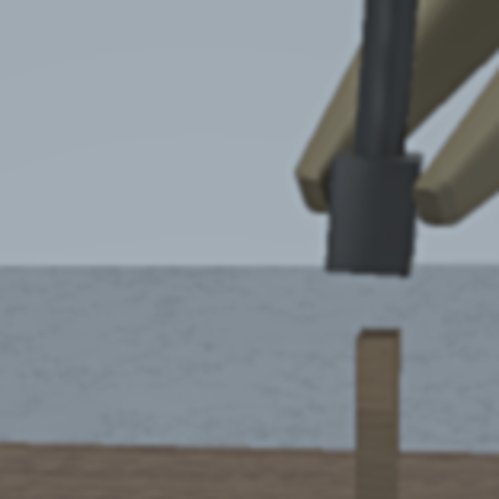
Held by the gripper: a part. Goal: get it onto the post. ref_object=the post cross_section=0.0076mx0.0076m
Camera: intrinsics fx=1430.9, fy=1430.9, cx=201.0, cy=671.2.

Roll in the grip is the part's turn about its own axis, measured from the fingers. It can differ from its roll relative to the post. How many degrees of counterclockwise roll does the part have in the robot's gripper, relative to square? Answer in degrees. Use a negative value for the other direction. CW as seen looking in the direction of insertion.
31.0
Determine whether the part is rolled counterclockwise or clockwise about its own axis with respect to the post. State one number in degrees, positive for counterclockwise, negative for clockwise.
7.5
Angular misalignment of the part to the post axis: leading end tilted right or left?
Left
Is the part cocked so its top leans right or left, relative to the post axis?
Right
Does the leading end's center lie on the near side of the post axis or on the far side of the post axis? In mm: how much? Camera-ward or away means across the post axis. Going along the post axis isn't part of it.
0.2 mm to the far side
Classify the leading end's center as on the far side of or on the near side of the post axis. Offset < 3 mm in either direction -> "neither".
neither
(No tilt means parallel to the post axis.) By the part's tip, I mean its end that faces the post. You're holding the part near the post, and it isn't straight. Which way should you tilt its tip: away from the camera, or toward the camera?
away
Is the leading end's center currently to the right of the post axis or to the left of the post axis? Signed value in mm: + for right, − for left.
-1.7
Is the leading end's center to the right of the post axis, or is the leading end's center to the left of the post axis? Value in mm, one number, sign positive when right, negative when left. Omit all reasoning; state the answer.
-1.7
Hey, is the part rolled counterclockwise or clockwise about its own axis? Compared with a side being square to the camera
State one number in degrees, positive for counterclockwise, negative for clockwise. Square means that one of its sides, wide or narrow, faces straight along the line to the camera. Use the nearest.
-3.6
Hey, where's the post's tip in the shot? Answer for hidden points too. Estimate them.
(378, 333)
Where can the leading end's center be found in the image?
(370, 268)
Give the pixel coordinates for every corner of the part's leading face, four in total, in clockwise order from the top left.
(332, 258), (414, 263), (410, 278), (323, 272)
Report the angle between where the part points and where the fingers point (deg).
58.8
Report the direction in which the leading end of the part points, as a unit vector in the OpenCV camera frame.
[-0.03, 0.90, 0.44]
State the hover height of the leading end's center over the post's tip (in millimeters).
12.5
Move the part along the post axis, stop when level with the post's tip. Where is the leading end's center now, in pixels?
(369, 333)
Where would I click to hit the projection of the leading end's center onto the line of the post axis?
(379, 268)
